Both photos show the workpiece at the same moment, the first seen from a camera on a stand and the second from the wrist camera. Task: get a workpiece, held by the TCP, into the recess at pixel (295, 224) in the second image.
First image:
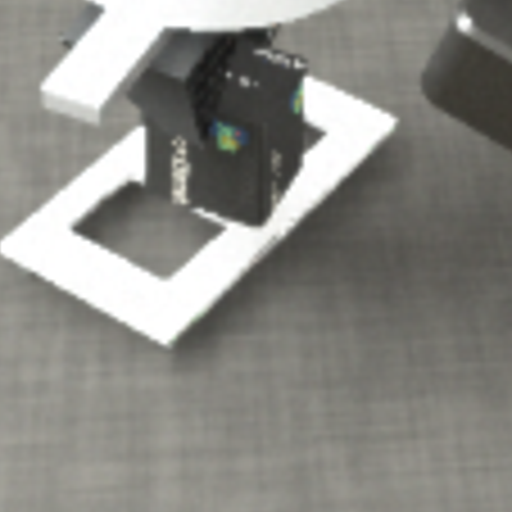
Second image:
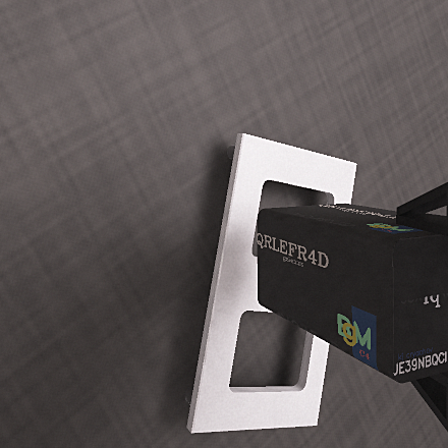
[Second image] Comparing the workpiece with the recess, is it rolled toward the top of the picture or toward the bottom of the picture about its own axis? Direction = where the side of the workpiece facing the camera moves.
Down

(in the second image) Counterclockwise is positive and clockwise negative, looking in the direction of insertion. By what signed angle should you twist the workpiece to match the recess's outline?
-12°

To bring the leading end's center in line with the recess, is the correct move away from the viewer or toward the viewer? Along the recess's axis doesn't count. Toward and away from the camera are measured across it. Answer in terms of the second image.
Away

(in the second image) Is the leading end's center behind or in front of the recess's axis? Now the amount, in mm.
18.9 mm in front

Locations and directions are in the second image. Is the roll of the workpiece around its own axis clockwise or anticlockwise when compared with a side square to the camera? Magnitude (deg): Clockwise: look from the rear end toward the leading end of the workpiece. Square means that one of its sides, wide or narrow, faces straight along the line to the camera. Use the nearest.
19° anticlockwise

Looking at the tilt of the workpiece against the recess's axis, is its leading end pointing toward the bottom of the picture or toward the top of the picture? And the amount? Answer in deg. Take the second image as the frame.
0°

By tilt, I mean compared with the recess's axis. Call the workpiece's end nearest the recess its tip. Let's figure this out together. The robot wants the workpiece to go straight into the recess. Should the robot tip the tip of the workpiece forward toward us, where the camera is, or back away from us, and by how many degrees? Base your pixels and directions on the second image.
Forward toward us, 2 degrees.

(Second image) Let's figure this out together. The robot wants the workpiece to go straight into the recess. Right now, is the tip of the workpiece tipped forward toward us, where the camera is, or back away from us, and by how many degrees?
Back away from us, 2 degrees.
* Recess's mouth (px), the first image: (148, 225)
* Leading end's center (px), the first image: (223, 176)
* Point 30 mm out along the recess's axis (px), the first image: (144, 131)
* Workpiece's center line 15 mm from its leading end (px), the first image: (224, 129)
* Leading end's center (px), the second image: (306, 252)
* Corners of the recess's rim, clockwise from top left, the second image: (263, 178), (335, 193), (324, 267), (250, 257)
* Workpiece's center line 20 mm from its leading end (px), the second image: (384, 277)
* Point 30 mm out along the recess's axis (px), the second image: (390, 248)
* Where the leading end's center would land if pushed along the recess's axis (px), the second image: (247, 233)
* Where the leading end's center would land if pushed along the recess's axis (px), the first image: (225, 244)

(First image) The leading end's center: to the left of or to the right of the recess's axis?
Right

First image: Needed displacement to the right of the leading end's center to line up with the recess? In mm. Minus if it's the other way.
-18.4
